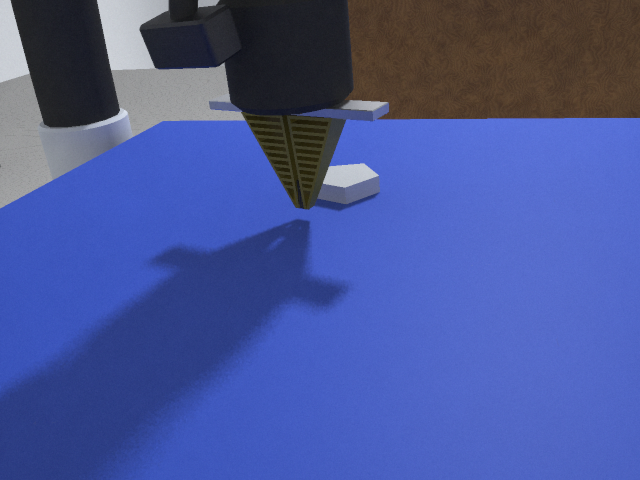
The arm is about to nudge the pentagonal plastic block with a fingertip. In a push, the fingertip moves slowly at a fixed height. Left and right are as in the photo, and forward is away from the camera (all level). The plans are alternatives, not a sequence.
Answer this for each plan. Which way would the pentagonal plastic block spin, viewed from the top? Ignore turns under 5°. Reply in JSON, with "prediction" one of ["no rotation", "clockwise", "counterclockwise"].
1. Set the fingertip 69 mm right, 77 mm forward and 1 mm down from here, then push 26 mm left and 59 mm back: {"prediction": "clockwise"}
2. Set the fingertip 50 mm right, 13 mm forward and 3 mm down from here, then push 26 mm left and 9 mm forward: {"prediction": "clockwise"}
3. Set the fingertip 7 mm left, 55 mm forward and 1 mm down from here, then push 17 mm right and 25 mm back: {"prediction": "counterclockwise"}
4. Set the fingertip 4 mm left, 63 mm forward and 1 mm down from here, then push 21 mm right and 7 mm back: {"prediction": "clockwise"}
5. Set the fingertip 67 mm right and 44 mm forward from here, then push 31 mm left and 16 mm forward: {"prediction": "counterclockwise"}
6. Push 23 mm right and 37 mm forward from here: {"prediction": "no rotation"}
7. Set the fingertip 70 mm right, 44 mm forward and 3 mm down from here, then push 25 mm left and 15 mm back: {"prediction": "clockwise"}
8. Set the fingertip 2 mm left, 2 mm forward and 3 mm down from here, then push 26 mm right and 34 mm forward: {"prediction": "no rotation"}
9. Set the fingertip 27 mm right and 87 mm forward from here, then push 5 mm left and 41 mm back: {"prediction": "counterclockwise"}
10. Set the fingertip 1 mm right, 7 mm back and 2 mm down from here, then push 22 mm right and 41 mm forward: {"prediction": "no rotation"}
